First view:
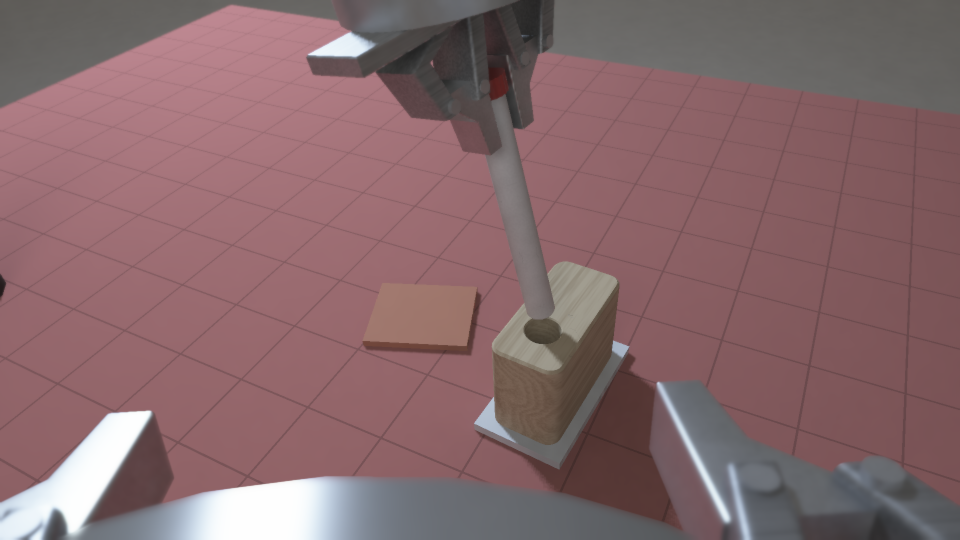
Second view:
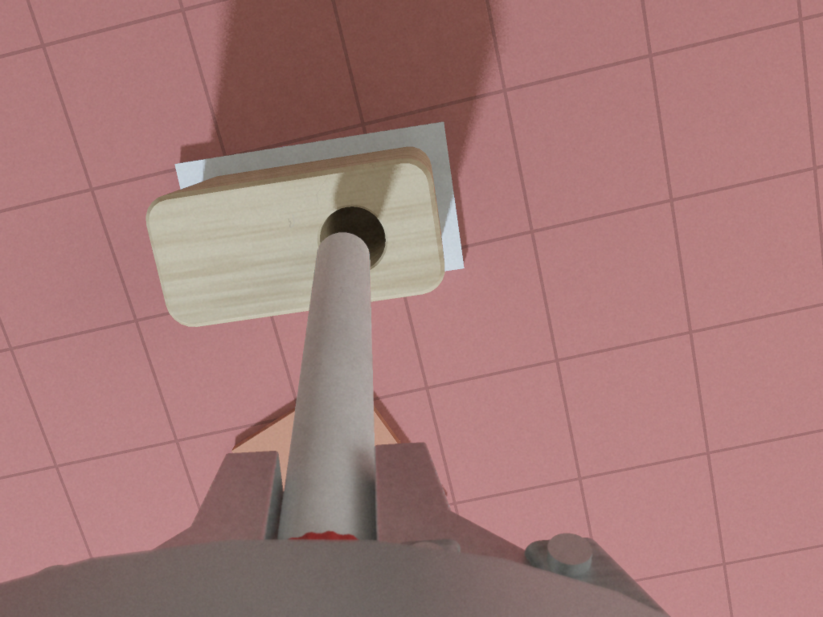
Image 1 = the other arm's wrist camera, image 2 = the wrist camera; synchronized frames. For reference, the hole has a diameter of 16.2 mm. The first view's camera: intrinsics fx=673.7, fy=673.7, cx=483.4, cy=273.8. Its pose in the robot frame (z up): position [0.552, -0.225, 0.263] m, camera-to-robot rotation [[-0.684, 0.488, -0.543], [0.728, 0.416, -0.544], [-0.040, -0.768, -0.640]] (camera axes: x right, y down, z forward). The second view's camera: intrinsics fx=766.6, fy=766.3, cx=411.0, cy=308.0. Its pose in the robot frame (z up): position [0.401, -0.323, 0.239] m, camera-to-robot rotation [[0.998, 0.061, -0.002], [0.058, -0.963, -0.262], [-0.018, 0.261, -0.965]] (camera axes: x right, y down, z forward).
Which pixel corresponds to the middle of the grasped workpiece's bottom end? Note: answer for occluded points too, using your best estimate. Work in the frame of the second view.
(343, 255)
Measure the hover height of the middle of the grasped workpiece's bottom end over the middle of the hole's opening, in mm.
9.1
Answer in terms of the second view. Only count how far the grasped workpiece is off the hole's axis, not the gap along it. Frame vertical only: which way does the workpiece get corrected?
Toward the top
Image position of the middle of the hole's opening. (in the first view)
(543, 330)
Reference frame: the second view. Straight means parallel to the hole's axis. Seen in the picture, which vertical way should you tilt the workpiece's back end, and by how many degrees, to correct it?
Up, 11.2°
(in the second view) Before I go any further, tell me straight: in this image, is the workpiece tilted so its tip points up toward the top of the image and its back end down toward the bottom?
Yes
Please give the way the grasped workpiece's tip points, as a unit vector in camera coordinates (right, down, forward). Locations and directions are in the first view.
[0.24, 0.79, 0.57]
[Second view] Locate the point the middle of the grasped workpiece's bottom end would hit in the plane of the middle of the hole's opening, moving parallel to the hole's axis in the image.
(347, 248)
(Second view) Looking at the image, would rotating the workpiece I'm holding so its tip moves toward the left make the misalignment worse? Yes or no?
Yes
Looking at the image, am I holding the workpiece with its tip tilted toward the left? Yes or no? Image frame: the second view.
Yes
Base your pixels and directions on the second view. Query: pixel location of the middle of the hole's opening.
(352, 239)
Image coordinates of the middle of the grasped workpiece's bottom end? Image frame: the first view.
(541, 311)
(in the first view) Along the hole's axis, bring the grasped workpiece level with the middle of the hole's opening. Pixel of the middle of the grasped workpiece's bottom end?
(540, 326)
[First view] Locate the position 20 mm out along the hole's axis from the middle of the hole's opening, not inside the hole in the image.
(543, 296)
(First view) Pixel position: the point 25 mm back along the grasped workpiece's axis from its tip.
(529, 265)
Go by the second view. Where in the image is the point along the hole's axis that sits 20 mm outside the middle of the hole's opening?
(344, 255)
